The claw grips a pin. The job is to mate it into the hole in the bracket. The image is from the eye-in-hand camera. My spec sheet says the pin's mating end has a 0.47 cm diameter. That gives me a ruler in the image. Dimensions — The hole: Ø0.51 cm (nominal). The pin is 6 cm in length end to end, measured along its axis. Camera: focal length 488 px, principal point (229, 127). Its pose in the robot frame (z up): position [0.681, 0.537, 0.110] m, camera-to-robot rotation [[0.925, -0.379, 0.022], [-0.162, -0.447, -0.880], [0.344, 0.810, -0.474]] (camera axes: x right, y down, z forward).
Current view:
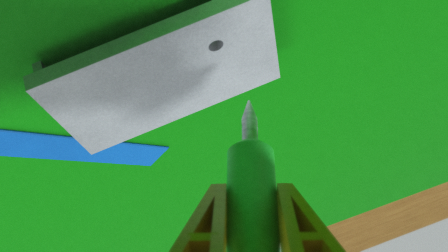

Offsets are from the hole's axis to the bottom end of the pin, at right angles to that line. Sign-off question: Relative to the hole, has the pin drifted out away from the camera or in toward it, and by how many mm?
Out away from the camera, 2.5 mm

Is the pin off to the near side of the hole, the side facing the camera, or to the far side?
far

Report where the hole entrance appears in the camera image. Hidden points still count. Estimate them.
(215, 45)

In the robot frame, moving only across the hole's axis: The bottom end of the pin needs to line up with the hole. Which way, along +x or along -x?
-x

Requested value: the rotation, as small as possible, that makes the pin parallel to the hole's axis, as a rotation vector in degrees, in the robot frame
[10, 19, 0]

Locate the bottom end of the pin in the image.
(248, 100)

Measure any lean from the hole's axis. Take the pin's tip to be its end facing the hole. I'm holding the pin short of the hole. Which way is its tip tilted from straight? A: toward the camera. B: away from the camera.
B

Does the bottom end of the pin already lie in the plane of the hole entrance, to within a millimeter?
No

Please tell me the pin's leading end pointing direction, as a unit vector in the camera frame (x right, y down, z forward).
[0.00, -0.80, 0.60]

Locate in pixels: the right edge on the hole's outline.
(223, 42)

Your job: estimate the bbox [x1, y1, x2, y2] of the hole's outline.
[208, 40, 223, 51]

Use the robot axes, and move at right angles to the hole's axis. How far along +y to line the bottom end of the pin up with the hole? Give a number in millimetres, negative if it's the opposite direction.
2.3

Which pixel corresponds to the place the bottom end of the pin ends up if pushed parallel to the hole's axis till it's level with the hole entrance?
(224, 47)

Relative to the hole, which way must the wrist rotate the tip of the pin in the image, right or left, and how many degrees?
Left, 18 degrees

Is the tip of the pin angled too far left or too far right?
Too far right

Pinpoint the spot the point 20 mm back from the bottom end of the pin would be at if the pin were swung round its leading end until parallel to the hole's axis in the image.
(274, 155)

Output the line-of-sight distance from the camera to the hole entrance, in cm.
16.1 cm

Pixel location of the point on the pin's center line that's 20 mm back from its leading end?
(250, 155)

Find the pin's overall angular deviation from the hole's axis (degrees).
21
